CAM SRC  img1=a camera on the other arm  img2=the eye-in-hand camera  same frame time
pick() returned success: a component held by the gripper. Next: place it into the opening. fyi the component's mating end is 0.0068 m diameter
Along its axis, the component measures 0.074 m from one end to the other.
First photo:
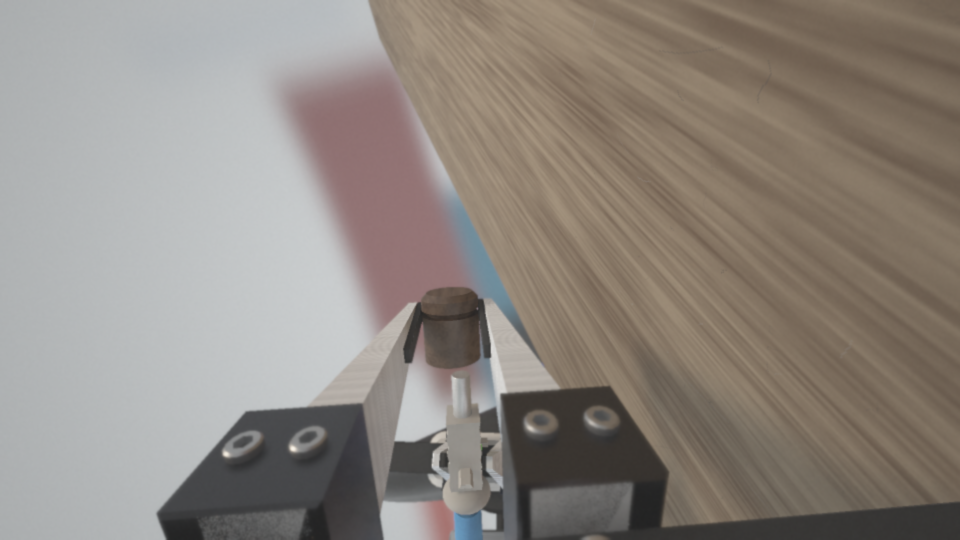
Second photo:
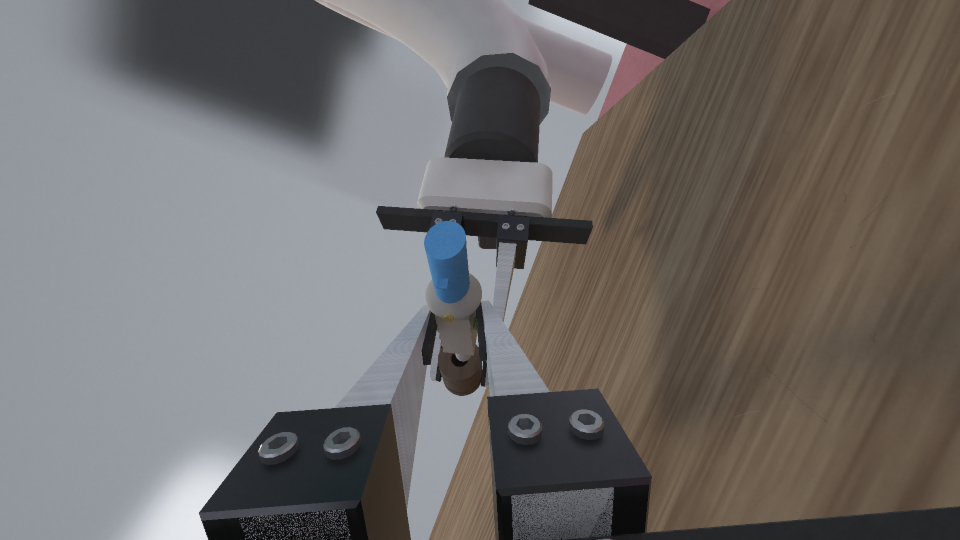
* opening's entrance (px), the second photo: (459, 358)

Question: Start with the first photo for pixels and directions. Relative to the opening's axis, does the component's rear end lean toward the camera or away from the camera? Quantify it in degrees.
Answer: 0 degrees
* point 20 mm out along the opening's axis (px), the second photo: (456, 338)
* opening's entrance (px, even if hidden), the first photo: (453, 356)
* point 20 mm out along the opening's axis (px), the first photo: (456, 408)

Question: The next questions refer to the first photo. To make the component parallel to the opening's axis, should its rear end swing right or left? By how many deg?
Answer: 0 degrees
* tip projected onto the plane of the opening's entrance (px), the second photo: (464, 360)
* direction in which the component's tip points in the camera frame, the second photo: [0.03, 0.60, 0.80]
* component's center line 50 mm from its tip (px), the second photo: (453, 289)
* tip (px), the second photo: (463, 354)

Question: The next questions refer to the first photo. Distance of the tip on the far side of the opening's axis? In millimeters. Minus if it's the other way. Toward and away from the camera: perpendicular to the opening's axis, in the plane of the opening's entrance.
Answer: 1
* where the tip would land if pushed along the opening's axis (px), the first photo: (459, 355)
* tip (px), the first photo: (460, 374)
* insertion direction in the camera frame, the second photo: [0.02, 0.60, 0.80]
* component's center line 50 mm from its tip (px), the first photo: (466, 496)

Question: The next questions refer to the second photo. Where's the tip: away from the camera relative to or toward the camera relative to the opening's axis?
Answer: toward

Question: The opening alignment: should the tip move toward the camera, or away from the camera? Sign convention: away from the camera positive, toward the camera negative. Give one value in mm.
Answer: 2
